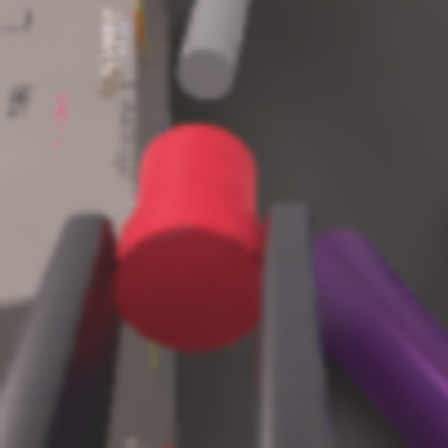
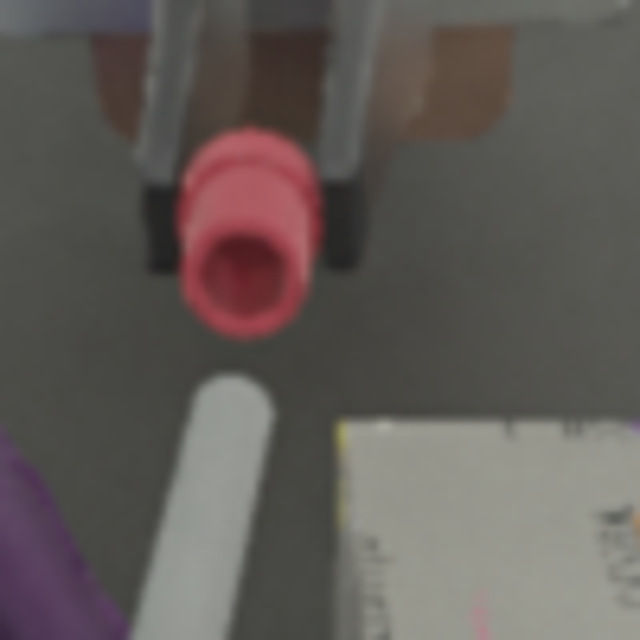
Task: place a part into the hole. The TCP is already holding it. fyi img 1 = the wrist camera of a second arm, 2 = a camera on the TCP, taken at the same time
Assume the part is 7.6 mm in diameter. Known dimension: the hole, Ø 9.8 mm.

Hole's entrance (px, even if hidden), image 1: (198, 173)
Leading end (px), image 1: (205, 74)
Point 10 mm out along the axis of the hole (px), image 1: (200, 132)
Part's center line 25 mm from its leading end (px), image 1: (221, 5)
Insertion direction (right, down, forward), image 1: [0.09, 0.60, -0.80]
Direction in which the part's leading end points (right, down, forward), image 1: [0.02, 0.56, -0.83]
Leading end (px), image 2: (232, 411)
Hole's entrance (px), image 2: (243, 279)
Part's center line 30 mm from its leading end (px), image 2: (194, 575)
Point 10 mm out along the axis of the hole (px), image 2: (239, 315)
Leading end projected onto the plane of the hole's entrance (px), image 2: (245, 296)
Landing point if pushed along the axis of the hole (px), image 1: (199, 187)

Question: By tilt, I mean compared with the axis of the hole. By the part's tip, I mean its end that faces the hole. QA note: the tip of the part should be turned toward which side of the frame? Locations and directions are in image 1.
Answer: Right

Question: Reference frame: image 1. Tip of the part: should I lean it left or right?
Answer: Right.

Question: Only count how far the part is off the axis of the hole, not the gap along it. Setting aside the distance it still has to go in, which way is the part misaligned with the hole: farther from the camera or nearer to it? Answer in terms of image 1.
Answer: Farther

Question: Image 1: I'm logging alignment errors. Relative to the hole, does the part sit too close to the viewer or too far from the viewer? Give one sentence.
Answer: It sits too far from the viewer.
